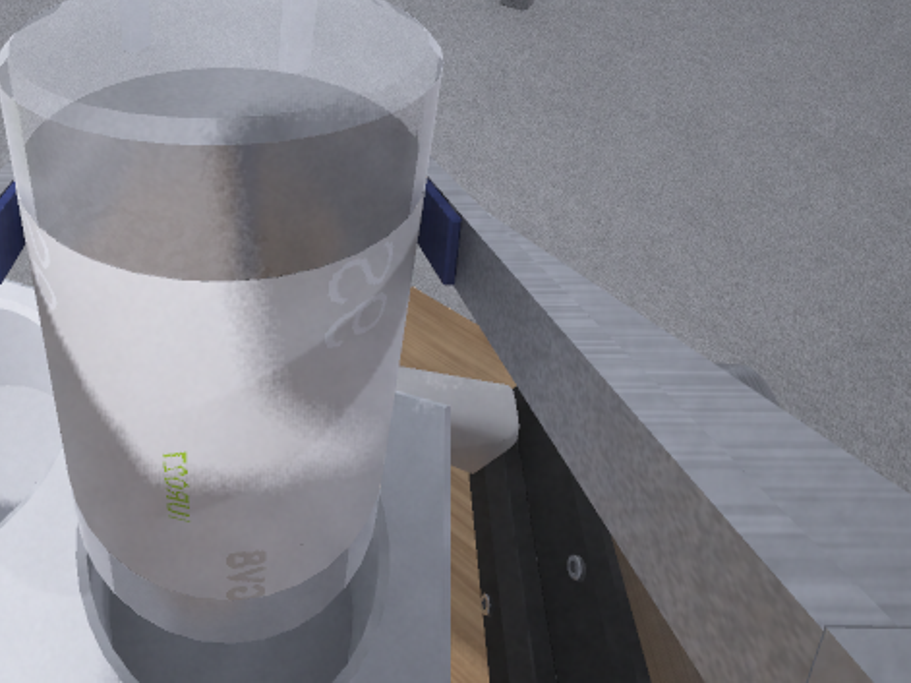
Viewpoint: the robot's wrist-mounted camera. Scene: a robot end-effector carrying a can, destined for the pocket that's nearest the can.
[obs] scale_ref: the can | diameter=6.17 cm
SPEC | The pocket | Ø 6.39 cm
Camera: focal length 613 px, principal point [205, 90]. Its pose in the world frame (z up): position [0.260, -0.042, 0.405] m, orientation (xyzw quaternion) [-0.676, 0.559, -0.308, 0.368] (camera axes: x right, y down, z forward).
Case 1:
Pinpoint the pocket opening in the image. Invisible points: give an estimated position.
[231, 517]
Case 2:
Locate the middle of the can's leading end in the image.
[224, 466]
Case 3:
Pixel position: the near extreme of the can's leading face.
[221, 634]
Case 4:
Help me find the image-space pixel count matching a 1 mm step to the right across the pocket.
4.5
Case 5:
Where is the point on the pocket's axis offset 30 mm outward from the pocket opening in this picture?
[232, 455]
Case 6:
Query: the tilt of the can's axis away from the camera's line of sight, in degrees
34
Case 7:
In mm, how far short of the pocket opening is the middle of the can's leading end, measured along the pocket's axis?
16.6 mm
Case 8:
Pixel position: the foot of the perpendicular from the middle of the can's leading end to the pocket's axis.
[231, 484]
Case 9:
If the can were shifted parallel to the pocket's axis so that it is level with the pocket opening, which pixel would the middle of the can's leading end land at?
[224, 499]
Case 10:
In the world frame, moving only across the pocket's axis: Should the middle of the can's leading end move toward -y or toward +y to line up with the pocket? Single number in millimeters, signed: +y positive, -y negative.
-2.0
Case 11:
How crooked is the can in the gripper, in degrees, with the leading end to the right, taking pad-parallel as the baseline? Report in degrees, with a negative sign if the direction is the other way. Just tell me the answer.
1
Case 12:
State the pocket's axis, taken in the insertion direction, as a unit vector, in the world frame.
[0.06, -0.01, -1.00]
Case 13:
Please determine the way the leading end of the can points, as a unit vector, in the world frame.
[-0.13, -0.05, -0.99]
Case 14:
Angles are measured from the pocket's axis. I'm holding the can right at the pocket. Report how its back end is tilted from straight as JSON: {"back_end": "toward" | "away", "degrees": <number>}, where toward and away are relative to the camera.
{"back_end": "away", "degrees": 11}
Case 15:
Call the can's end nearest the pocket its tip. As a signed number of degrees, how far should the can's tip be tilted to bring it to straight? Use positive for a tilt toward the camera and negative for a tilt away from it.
-11°
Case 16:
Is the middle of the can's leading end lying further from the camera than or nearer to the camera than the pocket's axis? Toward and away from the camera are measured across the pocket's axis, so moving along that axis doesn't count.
further
